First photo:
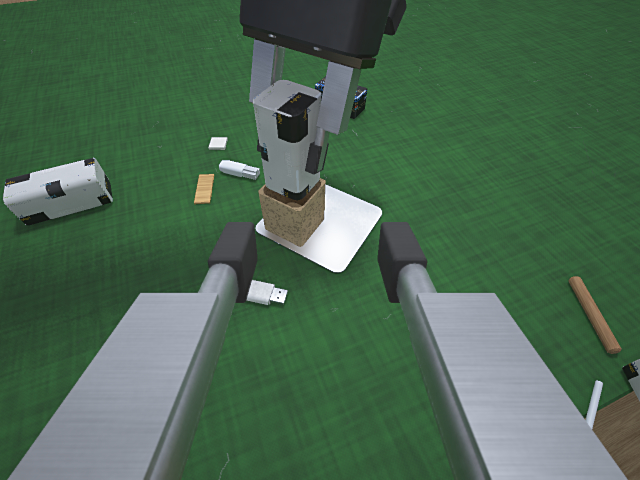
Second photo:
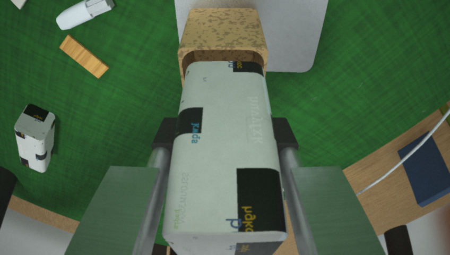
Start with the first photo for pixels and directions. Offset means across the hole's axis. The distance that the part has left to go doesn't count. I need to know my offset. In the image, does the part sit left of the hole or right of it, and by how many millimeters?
Right of it, 0.9 mm
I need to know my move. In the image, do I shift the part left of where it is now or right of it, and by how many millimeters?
Left of it, 0.9 mm
